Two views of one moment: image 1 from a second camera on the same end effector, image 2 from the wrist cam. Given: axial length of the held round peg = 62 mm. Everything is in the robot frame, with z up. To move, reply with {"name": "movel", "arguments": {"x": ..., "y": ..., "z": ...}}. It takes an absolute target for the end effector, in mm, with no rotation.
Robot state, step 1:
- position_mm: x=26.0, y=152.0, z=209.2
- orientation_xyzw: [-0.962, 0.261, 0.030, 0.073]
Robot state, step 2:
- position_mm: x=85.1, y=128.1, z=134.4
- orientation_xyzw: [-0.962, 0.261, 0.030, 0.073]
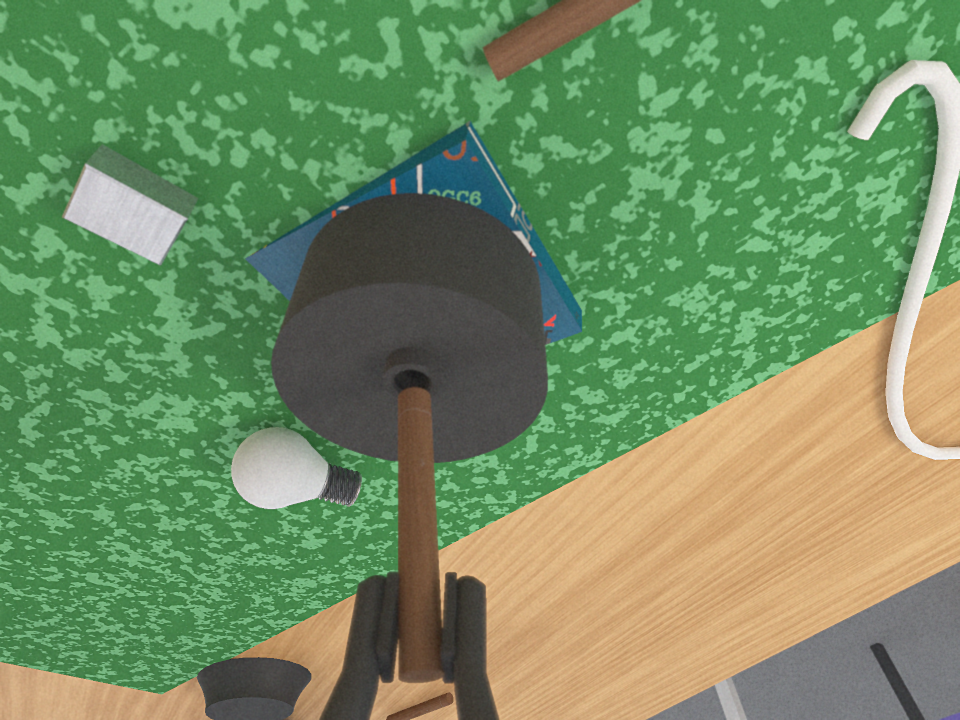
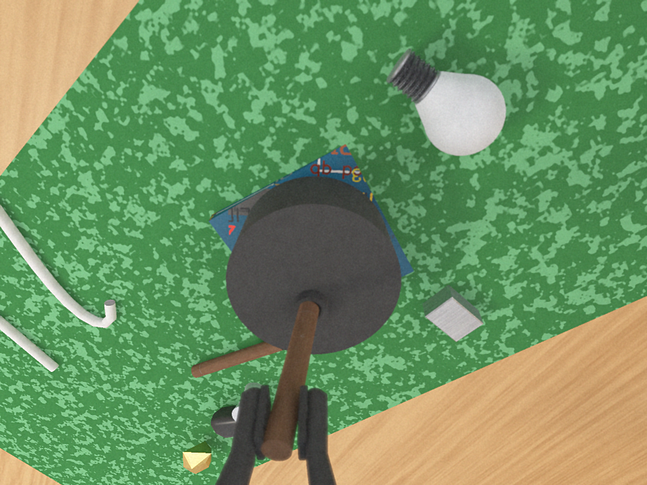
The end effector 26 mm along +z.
{"name": "movel", "arguments": {"x": 85.1, "y": 128.1, "z": 160.4}}
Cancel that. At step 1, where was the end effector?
x=26.0, y=152.0, z=209.2
